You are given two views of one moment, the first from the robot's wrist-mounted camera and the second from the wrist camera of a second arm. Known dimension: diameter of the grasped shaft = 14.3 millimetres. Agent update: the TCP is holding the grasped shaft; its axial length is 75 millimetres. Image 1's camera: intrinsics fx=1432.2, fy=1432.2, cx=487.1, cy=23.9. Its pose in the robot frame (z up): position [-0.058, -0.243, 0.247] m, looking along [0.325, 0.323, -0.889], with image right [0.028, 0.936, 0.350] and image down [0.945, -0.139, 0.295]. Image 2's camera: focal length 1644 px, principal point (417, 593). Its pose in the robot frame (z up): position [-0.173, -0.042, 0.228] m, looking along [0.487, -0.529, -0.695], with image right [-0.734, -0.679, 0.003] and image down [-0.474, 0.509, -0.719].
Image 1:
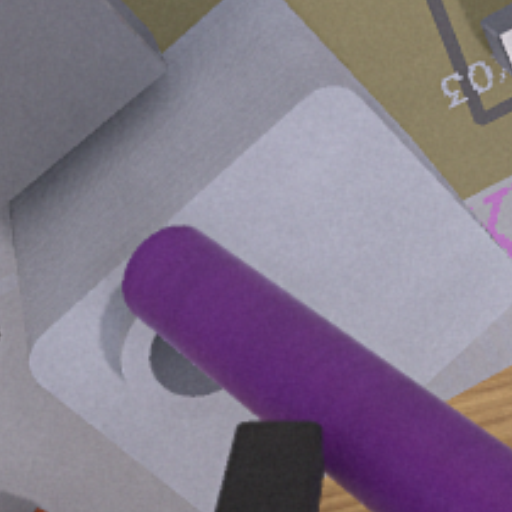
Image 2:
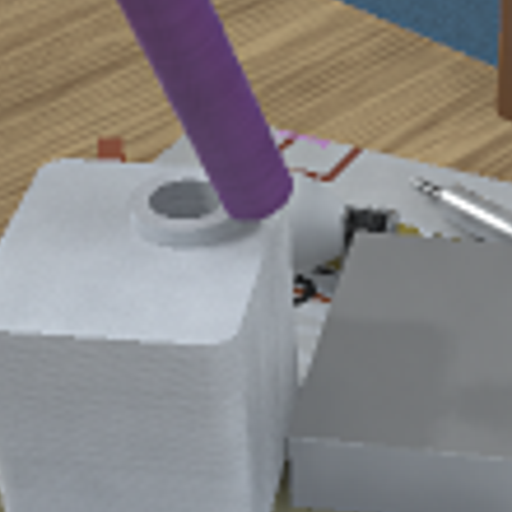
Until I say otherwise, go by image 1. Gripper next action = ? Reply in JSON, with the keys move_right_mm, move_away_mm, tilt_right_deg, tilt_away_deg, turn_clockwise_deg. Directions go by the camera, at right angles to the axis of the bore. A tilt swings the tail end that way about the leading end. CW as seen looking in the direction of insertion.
{"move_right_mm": 0.6, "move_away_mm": 17.4, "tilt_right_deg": -20, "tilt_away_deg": -6, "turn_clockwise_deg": 0}
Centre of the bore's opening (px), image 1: (200, 351)
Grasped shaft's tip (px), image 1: (169, 273)
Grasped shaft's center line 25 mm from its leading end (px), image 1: (269, 350)
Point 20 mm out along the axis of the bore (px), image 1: (226, 426)
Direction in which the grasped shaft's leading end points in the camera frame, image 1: [-0.66, -0.26, 0.70]
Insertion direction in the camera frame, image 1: [-0.35, -0.30, 0.89]
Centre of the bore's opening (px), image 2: (186, 199)
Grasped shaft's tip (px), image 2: (258, 193)
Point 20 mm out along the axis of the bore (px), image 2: (176, 104)
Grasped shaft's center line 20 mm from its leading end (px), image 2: (220, 114)
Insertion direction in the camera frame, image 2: [0.00, 0.72, 0.70]
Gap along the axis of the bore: 6 mm
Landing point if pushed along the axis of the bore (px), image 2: (260, 223)
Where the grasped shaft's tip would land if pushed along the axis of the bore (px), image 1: (162, 253)
